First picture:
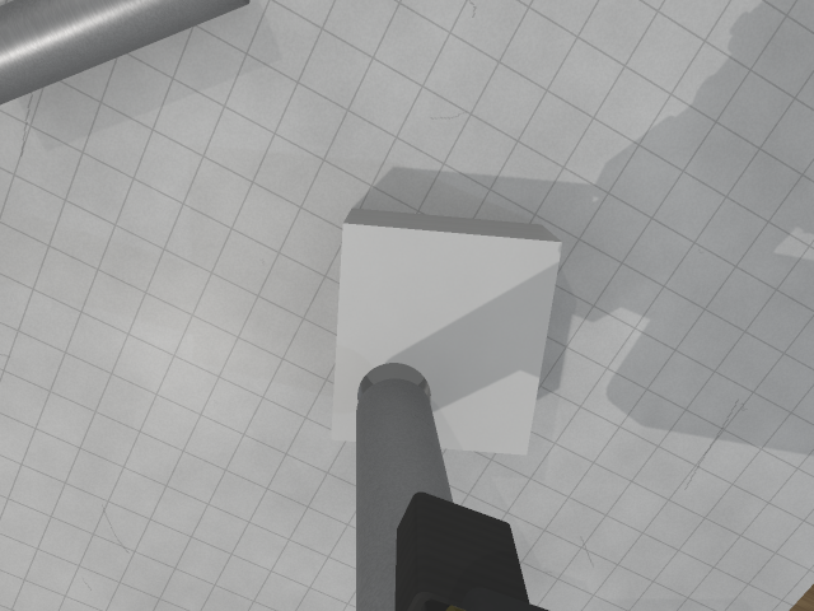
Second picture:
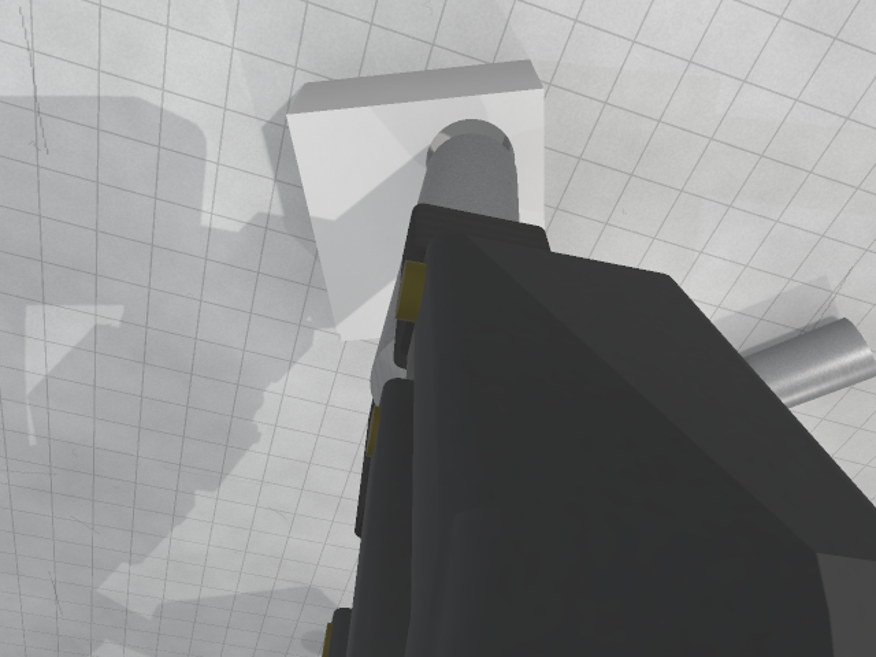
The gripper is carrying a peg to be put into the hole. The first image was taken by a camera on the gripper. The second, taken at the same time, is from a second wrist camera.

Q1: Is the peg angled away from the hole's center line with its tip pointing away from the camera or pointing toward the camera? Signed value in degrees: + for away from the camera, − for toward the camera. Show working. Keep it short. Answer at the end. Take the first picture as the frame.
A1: Tip at [393, 412]
30 mm back along its center line: [400, 473]
If it were straight, that would be at [390, 469]
The difference has a component of 3.8 px away from the camera
At about 3.49 px/mm, that's 3.8 / 3.49 = 1.1 mm
Its tail end leans asin(1.1 / 30) = 2° that way, so its tip points toward the camera
So: -2
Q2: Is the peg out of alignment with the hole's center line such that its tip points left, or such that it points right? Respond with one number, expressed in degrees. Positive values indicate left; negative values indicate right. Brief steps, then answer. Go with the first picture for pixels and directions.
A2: Tip at [393, 412]
30 mm back along its center line: [400, 473]
If it were straight, that would be at [390, 469]
The difference has a component of 10.1 px right
At about 4.01 px/mm, that's 10.1 / 4.01 = 2.5 mm
Its tail end leans asin(2.5 / 30) = 5° that way, so its tip points left
So: 5
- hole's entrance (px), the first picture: [394, 396]
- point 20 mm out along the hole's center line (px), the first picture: [392, 428]
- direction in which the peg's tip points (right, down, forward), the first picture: [-0.08, -0.34, 0.94]
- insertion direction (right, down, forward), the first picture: [0.00, -0.31, 0.95]
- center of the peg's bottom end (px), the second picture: [471, 178]
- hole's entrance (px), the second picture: [470, 163]
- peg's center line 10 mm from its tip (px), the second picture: [469, 194]
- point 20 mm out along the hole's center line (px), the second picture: [474, 195]
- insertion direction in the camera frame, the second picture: [0.00, -0.58, 0.81]
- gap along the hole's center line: 10.1 mm
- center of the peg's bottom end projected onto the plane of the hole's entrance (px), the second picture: [469, 163]
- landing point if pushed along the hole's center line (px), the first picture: [394, 397]
